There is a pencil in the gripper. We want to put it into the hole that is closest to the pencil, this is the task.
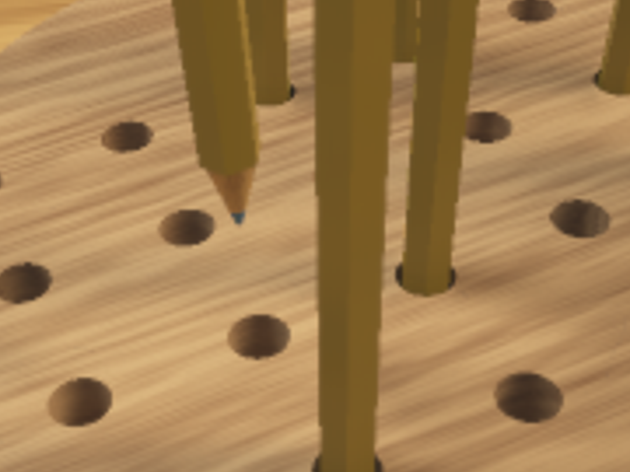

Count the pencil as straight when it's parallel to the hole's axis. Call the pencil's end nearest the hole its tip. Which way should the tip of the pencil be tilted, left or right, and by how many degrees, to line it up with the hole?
Left, 3 degrees
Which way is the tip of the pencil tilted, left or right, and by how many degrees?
Right, 3 degrees
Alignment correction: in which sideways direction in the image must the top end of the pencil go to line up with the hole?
Right
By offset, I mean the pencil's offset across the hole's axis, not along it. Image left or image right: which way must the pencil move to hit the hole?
Image right
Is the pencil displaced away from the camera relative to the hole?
No
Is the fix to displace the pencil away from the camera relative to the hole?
Yes
